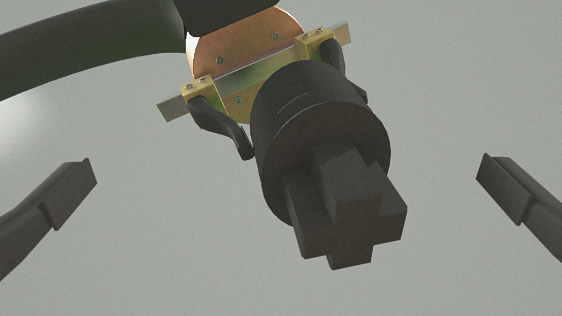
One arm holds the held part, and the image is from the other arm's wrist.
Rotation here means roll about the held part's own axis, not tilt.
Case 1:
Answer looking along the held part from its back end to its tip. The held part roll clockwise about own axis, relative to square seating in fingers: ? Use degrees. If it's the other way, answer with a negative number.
-13
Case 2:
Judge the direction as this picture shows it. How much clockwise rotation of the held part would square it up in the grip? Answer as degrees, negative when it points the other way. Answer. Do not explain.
-13
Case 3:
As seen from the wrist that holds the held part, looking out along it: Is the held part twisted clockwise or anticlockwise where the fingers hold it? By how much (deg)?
13° anticlockwise
